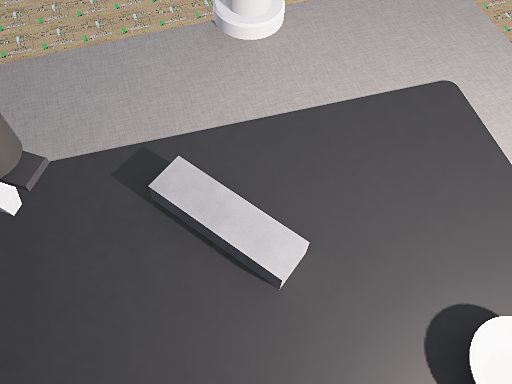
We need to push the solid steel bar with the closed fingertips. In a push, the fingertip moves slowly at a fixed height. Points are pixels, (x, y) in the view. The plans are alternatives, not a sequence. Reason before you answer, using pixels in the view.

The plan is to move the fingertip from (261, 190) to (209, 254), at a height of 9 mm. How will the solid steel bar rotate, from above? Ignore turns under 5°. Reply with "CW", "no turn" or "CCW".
Center of mass: (226, 219)
Looking along the push, its line passes 7 mm left of the center of mass.
Pushing on the left turns it clockwise.
Answer: CW

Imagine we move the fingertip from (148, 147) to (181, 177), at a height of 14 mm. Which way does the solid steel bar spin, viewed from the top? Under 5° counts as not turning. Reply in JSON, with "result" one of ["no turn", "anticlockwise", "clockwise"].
Center of mass: (226, 219)
Looking along the push, its line passes 1 mm left of the center of mass.
That leaves almost no lever to turn it.
Answer: {"result": "no turn"}

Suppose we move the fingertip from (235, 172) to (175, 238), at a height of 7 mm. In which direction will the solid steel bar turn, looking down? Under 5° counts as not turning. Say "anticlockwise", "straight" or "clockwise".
Center of mass: (226, 219)
Looking along the push, its line passes 27 mm right of the center of mass.
Pushing on the right turns it counterclockwise.
Answer: anticlockwise
